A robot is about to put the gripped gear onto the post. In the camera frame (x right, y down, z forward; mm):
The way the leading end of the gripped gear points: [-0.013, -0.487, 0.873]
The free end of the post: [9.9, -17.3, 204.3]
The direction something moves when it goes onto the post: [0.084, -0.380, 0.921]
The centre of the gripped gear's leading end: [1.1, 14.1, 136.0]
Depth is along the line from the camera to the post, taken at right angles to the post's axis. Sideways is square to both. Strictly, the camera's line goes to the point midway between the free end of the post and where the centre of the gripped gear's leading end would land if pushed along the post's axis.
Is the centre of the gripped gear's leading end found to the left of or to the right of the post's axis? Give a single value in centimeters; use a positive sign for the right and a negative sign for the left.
-0.20
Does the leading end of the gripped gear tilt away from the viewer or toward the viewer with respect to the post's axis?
toward
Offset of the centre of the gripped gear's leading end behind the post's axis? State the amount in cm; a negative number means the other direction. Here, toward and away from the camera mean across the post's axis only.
0.32
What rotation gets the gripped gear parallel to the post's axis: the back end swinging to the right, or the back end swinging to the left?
left
